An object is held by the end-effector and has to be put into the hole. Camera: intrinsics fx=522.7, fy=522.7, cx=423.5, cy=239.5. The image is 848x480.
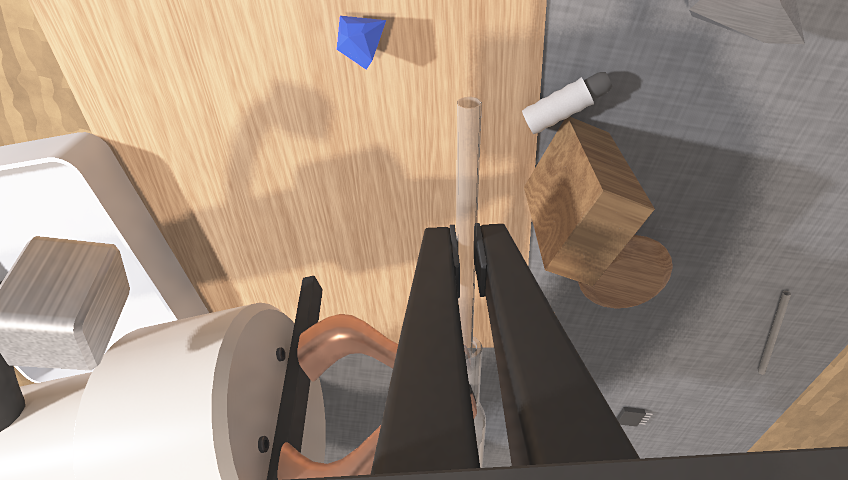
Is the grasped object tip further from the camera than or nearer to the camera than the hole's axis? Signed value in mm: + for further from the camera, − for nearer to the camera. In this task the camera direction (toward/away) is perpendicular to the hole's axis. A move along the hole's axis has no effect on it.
-3.4
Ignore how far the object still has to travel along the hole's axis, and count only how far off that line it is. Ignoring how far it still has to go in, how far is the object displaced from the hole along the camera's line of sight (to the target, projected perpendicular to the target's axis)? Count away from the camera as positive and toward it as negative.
-3.4 mm
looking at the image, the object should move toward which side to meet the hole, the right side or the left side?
the right side
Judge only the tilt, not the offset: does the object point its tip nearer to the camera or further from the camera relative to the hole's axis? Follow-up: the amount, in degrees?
0 degrees
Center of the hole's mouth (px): (467, 346)
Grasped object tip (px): (464, 352)
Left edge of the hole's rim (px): (457, 346)
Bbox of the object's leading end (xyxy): [456, 346, 472, 359]
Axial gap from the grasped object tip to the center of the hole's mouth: 1.5 mm
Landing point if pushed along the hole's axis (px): (464, 355)
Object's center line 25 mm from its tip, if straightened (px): (465, 298)
